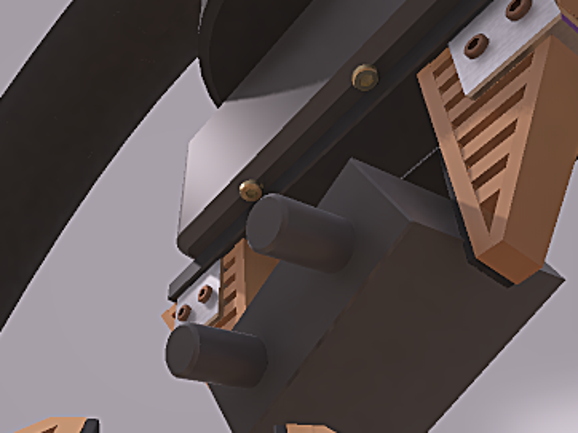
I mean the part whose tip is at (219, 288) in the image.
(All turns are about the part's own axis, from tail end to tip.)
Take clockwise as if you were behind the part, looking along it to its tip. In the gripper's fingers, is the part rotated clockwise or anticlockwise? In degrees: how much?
Clockwise, 18 deg
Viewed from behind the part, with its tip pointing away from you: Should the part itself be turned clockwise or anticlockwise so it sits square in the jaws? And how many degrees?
Anticlockwise, 18 deg
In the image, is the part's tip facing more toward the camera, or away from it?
Toward
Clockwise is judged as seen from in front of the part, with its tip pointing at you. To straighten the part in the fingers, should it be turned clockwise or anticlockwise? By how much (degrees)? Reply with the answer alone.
Clockwise, 18 deg
